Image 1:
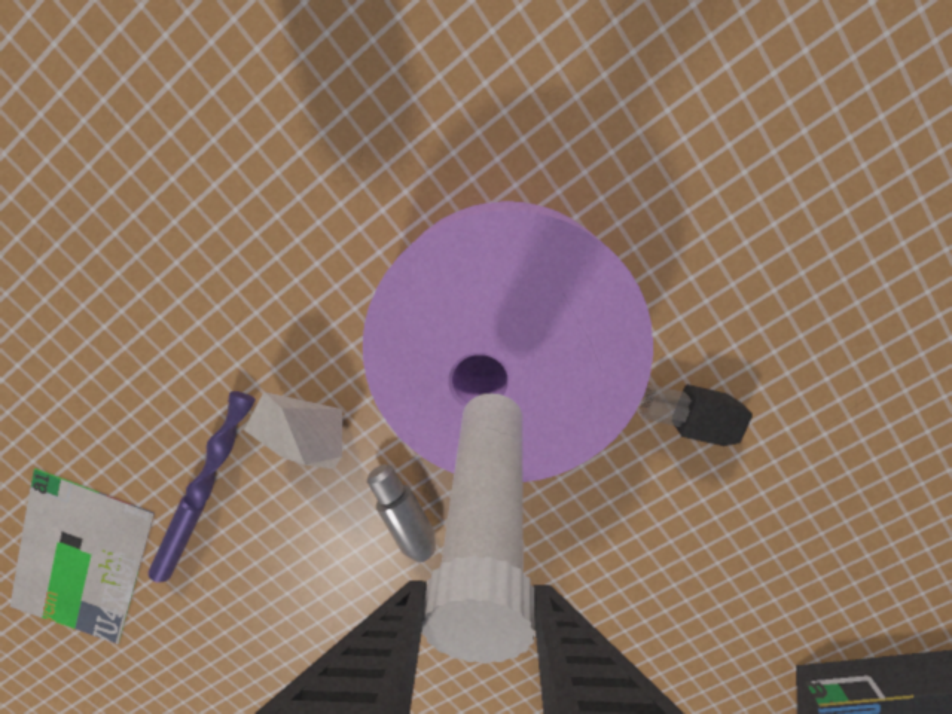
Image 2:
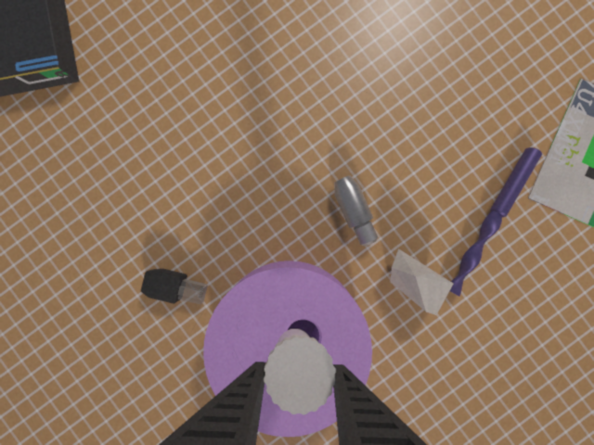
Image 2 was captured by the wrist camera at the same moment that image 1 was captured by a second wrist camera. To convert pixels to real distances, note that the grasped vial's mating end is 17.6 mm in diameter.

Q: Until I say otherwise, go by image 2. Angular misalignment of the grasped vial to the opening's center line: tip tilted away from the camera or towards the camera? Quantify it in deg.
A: away, 13°
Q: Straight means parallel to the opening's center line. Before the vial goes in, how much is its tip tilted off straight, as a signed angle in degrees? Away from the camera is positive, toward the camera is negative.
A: +13°
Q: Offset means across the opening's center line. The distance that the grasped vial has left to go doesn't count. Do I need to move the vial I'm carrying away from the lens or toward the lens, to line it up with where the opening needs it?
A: I need to move it away from the lens.
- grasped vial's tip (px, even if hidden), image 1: (492, 415)
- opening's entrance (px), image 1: (480, 382)
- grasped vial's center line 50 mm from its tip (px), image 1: (482, 565)
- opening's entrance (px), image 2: (302, 336)
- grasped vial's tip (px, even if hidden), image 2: (294, 347)
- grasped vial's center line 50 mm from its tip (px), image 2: (298, 366)
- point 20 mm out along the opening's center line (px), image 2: (303, 350)
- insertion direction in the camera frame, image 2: [0.00, 0.02, 1.00]
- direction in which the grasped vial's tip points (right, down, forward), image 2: [-0.03, 0.24, 0.97]
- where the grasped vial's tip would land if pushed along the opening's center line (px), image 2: (294, 333)
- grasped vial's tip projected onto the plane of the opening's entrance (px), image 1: (493, 387)
